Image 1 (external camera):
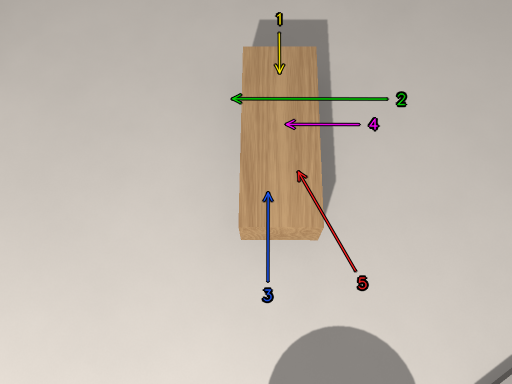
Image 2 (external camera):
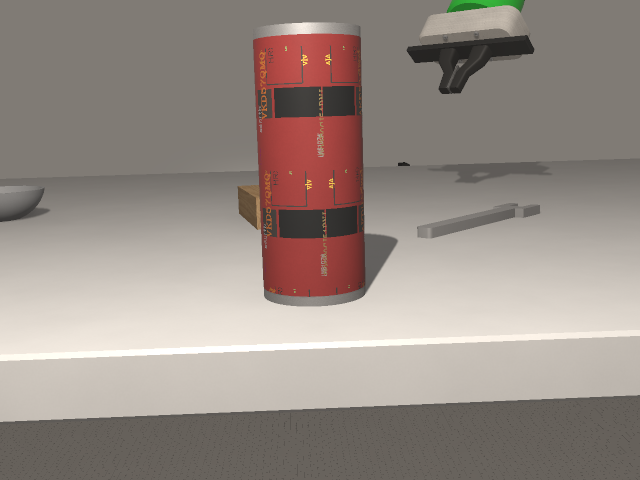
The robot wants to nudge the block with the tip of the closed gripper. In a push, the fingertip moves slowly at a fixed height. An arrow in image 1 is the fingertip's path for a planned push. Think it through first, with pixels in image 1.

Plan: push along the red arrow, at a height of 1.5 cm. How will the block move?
Center of mass: [279, 140]
Path: [355, 270] to [298, 172]
The line of the push goes through the center of mass.
The fingertip meets that side 63° from head-on, so it slides along it, and the force ends up left of the center of mass.
That turns it clockwise.
Answer: It slides, and turns clockwise by about 15° (seen from above).
